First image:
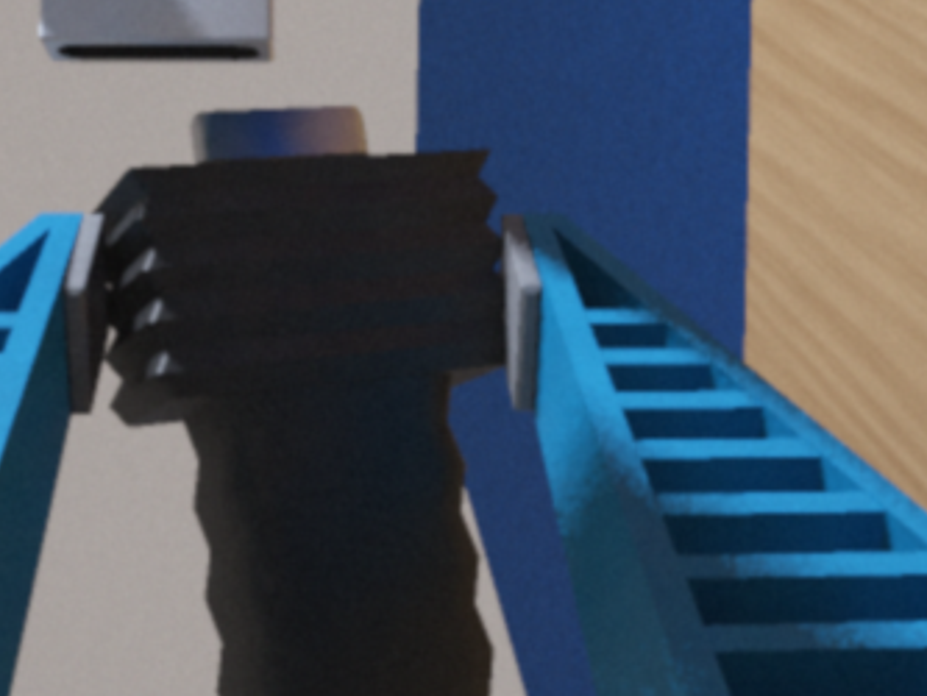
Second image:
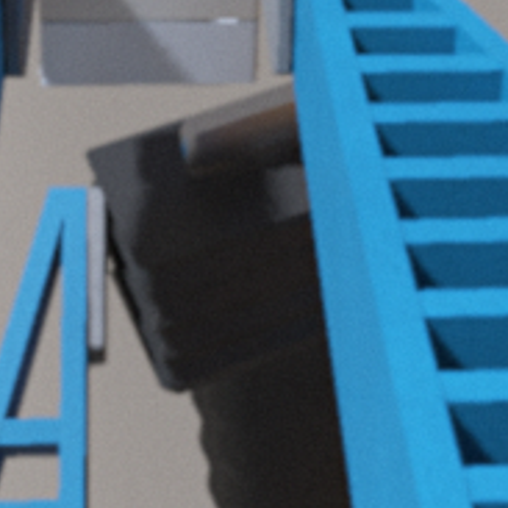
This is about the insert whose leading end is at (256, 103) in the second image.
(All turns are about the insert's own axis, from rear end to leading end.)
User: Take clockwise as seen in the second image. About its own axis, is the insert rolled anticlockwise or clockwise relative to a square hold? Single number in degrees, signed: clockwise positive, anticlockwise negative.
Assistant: -18
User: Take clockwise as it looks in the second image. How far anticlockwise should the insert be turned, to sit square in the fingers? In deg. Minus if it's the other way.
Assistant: -18
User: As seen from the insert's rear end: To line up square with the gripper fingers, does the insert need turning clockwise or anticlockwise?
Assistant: Anticlockwise
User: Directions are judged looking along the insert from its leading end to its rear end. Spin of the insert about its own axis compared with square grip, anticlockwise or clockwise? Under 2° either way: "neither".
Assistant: Anticlockwise
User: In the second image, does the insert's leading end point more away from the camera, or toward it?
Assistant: Toward
